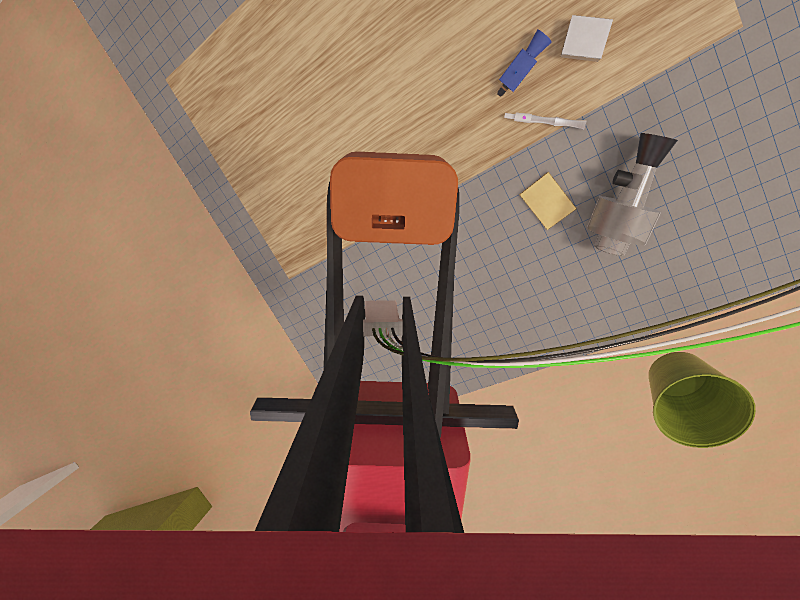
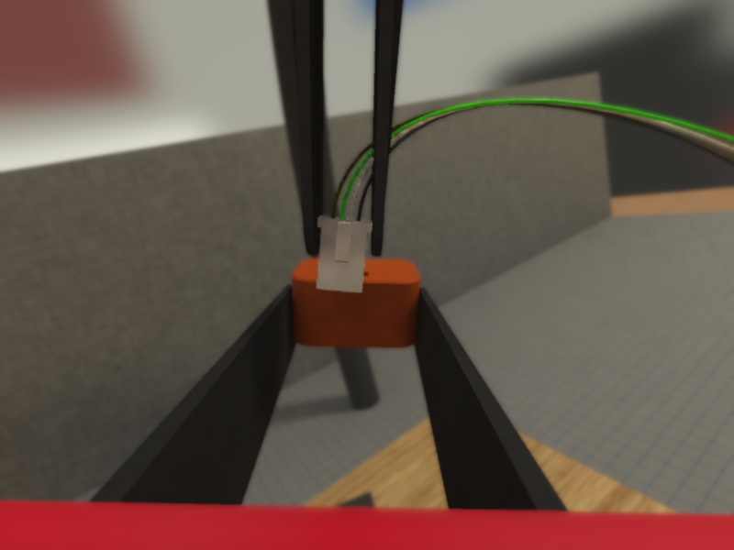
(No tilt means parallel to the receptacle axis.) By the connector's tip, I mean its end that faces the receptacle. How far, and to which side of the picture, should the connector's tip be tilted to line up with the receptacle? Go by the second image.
4.8° to the right
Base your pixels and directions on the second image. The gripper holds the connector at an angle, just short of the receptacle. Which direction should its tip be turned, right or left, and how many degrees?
Right, 4.8 degrees
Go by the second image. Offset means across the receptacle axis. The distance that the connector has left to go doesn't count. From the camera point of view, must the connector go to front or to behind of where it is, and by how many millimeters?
To behind, 29 mm
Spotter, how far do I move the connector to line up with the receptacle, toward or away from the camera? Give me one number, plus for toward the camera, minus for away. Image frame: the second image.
-29 mm
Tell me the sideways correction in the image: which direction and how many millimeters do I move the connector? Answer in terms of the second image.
Right, 3 mm
